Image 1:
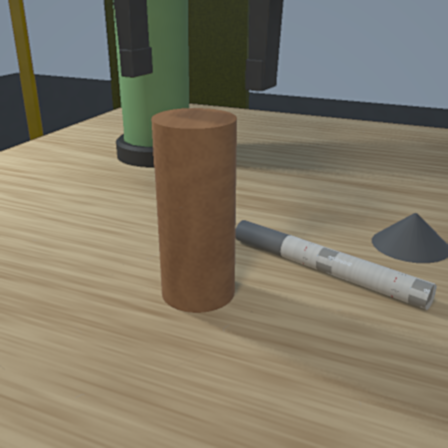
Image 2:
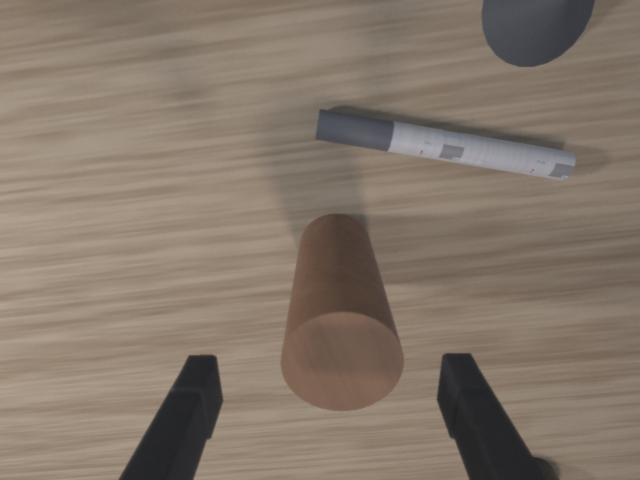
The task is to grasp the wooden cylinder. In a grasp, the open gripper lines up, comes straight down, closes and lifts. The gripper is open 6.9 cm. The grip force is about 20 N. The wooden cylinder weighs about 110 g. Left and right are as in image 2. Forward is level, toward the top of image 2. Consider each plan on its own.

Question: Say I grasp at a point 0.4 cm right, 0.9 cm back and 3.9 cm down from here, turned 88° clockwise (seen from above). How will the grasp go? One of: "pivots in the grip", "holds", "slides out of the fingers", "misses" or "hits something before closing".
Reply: holds

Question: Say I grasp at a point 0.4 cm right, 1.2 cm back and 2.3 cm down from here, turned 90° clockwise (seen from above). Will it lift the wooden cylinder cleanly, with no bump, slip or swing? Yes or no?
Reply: Yes
